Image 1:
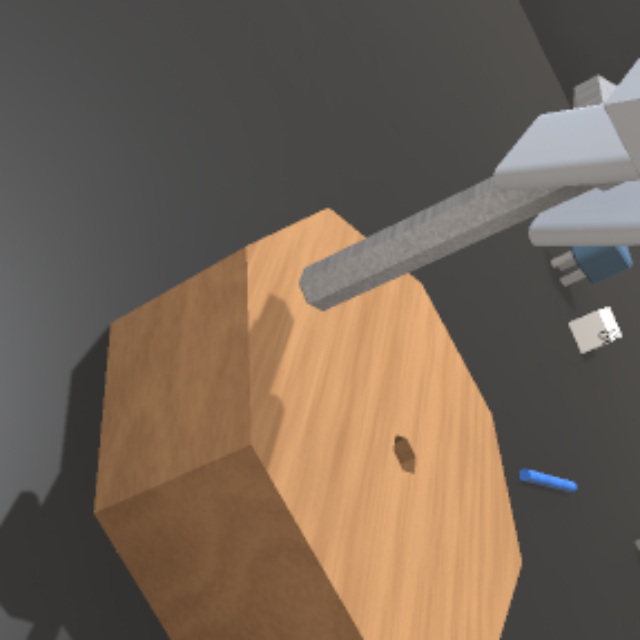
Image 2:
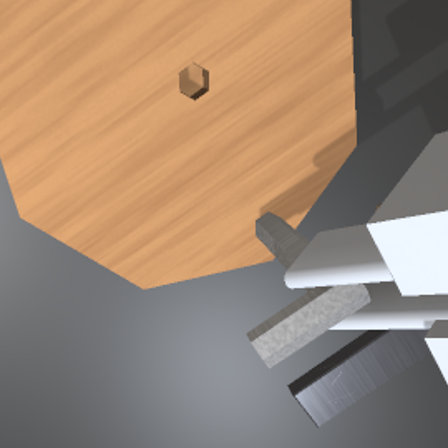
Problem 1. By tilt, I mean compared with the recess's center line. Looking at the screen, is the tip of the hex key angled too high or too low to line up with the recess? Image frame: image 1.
Too high
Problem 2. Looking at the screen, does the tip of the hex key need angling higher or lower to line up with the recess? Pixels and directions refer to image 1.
Lower
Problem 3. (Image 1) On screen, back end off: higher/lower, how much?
Lower, 2°
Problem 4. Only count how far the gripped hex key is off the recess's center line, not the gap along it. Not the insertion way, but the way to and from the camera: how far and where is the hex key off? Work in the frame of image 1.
19 mm too close to the camera
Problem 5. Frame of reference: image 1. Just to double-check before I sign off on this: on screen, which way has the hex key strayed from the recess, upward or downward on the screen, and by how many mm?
Upward, 35 mm
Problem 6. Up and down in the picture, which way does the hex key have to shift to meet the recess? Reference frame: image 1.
Down
